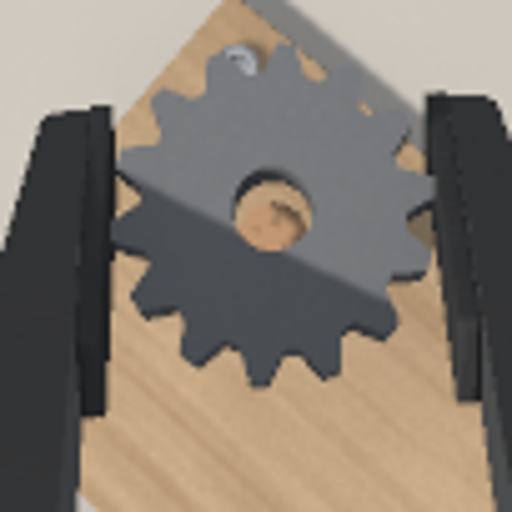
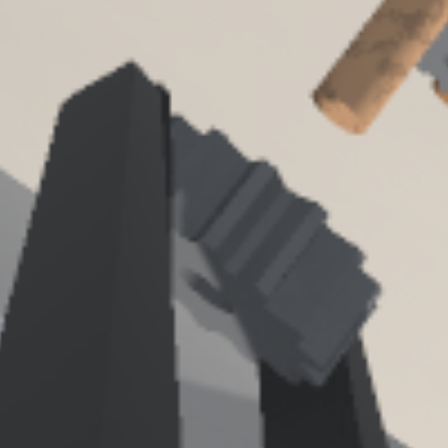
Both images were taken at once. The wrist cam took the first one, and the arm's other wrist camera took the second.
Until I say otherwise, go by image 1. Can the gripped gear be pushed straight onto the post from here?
Yes. It's lined up and straight, so slide it straight on.
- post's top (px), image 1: (273, 237)
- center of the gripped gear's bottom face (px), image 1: (273, 221)
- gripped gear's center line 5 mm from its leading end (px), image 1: (272, 213)
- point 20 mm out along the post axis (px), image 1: (272, 203)
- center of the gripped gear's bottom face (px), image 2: (264, 211)
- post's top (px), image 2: (338, 113)
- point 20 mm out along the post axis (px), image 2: (181, 320)
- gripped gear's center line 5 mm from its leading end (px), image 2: (224, 263)
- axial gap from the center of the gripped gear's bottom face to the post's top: 9.8 mm
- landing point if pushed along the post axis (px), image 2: (338, 113)
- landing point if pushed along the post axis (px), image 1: (273, 237)
